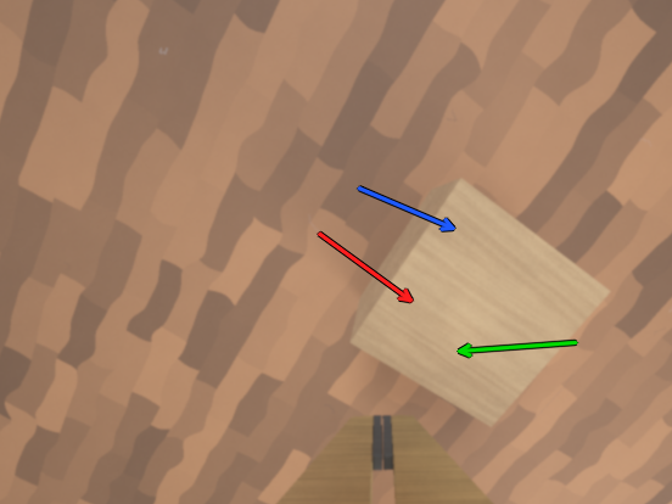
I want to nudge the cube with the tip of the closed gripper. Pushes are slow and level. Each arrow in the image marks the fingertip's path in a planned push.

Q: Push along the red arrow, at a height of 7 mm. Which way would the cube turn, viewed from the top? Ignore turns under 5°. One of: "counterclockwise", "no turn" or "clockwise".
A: counterclockwise
